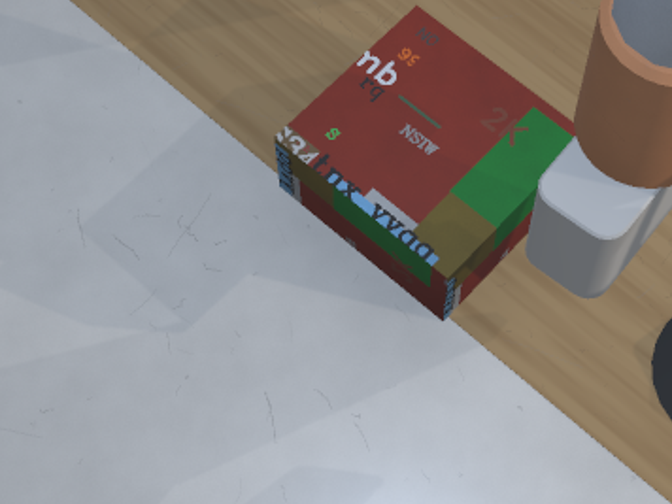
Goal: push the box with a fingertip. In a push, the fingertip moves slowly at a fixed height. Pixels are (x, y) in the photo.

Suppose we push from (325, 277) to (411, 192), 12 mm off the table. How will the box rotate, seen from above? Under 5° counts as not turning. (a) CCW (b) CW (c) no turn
c
